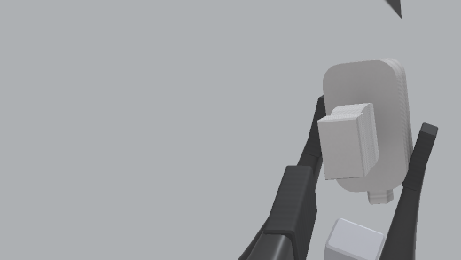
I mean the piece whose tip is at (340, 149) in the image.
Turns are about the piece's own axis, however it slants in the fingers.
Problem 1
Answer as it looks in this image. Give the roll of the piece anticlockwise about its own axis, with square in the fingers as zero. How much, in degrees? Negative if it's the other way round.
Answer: 24
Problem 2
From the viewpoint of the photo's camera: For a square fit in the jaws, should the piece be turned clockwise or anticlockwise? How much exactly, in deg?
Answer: 24 degrees clockwise
